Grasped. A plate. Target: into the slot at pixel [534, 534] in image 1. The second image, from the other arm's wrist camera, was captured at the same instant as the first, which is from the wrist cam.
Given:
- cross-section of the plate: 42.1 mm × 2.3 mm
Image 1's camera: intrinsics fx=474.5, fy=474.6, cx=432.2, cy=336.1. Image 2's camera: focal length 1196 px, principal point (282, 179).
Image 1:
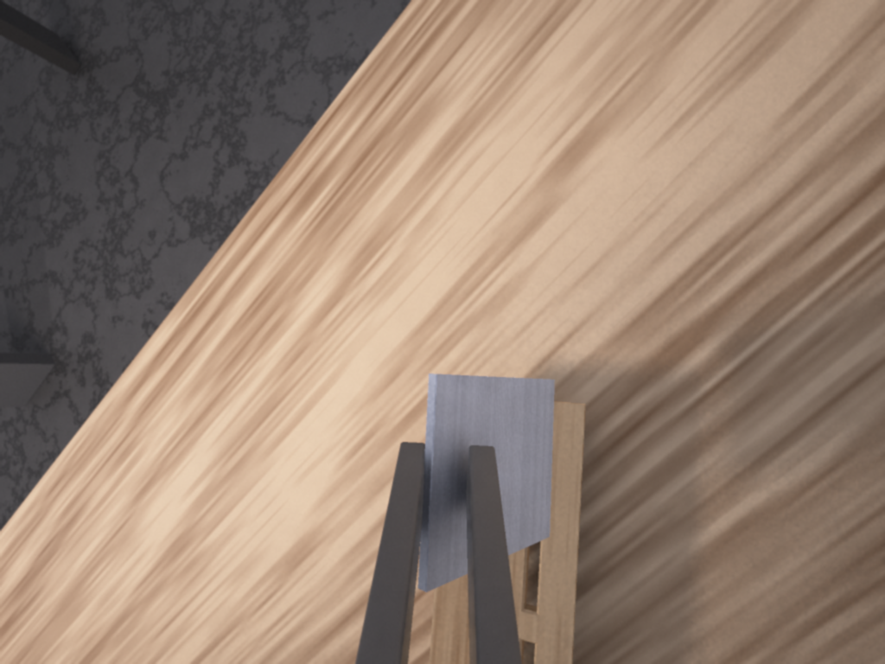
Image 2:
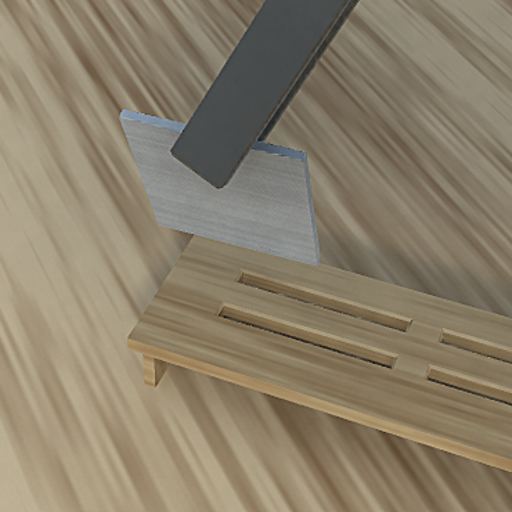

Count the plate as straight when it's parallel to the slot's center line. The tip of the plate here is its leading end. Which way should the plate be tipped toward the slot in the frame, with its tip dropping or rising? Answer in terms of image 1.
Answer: rising
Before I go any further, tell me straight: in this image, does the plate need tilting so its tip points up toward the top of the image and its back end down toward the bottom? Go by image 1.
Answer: Yes
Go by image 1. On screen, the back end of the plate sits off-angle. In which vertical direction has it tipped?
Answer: Up
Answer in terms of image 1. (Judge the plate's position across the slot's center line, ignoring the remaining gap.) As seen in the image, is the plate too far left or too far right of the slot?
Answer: Too far right
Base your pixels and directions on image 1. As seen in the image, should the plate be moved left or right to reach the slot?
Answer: Left
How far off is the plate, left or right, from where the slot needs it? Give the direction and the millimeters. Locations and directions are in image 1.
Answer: 5.6 mm right
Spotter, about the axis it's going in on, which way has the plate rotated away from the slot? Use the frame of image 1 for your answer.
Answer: Counterclockwise
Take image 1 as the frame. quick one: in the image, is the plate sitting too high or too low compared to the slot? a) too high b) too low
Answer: a
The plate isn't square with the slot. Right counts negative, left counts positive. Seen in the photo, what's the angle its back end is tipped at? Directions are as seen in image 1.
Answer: 20°
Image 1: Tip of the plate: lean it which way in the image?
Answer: Left
